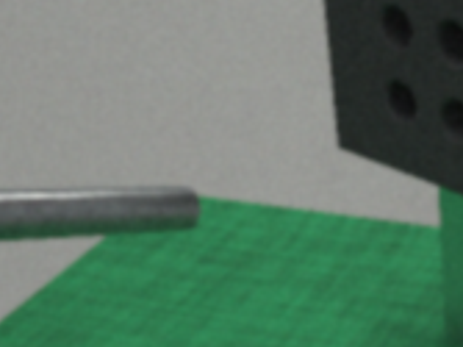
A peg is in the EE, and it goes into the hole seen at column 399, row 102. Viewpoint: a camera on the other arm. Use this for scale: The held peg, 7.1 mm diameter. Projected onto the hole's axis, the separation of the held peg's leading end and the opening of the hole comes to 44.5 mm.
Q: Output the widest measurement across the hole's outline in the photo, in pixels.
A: 42
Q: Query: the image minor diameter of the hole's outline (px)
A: 27
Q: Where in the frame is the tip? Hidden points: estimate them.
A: (186, 208)
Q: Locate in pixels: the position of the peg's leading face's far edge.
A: (173, 212)
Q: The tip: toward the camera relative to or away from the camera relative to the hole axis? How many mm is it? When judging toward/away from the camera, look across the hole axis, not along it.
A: 4.3 mm away
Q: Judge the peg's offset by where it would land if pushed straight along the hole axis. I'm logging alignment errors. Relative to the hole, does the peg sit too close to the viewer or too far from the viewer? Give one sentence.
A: It sits too far from the viewer.
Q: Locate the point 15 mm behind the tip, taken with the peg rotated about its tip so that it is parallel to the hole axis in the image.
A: (101, 245)
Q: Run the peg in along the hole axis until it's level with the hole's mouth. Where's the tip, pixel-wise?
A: (391, 121)
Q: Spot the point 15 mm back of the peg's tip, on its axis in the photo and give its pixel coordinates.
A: (98, 211)
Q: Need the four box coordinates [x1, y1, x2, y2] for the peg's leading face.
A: [173, 185, 200, 231]
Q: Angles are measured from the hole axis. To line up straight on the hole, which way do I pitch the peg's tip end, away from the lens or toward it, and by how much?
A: Toward the lens, 9°
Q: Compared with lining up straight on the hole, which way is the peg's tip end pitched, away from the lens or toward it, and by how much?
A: Away from the lens, 9°
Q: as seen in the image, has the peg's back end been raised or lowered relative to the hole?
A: it's been raised.
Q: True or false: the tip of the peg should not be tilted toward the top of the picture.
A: False
